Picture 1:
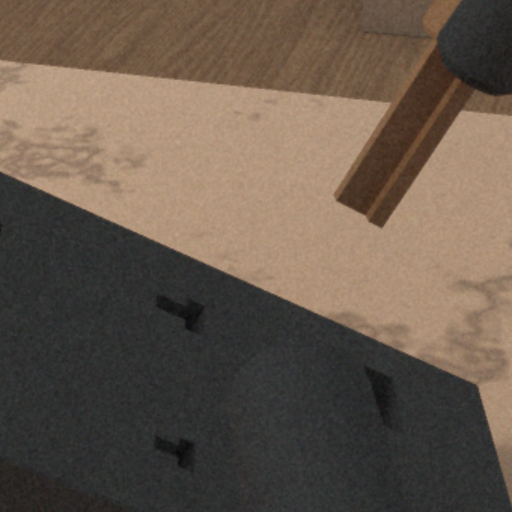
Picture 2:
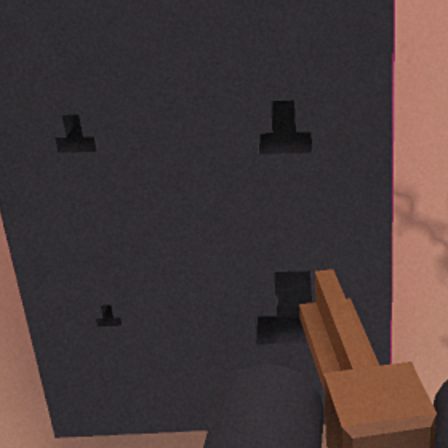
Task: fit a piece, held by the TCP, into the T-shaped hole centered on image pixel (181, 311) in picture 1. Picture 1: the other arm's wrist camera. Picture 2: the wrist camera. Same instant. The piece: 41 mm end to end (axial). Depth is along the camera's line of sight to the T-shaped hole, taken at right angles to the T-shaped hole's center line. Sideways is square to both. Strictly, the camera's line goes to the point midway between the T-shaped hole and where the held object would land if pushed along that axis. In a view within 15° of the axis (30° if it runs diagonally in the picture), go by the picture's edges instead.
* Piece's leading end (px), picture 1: [356, 208]
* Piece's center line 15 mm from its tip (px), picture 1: [409, 126]
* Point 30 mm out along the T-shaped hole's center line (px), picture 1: [272, 166]
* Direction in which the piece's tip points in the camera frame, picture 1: [-0.45, 0.78, 0.43]
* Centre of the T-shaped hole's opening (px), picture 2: [284, 127]
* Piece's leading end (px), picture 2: [324, 293]
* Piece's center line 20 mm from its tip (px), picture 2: [353, 365]
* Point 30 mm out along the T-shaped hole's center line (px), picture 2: [283, 197]
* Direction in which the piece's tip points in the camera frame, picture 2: [-0.23, -0.55, 0.80]
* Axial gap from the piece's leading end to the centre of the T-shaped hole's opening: 27 mm
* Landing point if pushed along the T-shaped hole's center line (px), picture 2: [319, 220]
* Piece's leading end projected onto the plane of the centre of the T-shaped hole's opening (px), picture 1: [269, 331]
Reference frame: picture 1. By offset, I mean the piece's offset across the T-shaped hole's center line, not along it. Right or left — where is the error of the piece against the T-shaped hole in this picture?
Right
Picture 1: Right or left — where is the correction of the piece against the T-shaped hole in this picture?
Left
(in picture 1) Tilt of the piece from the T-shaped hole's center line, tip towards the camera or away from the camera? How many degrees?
9° towards
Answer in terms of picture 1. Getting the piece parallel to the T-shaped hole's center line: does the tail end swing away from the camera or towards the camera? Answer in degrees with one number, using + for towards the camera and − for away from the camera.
9
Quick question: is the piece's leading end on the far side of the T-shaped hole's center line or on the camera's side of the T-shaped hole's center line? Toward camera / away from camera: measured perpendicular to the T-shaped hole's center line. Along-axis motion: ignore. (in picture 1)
Far side
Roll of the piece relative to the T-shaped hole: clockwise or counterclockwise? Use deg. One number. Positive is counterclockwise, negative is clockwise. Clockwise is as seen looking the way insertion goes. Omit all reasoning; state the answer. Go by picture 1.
0
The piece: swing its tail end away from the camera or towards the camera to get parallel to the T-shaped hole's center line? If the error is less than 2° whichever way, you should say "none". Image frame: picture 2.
none
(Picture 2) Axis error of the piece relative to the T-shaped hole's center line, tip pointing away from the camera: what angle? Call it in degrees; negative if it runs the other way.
-1
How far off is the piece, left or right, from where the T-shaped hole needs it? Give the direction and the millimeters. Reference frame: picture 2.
6 mm right
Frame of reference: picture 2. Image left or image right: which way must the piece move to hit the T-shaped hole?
Image left
